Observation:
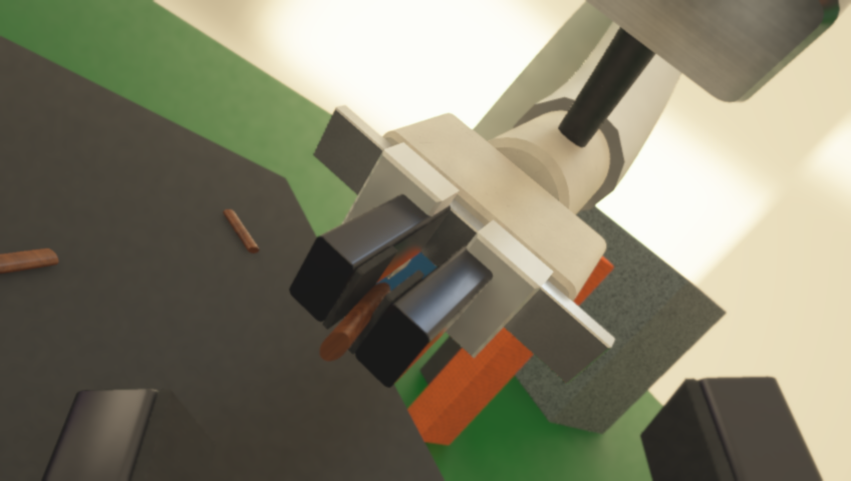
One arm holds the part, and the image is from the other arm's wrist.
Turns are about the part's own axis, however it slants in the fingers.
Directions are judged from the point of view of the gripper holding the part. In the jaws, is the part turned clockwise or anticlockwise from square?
anticlockwise
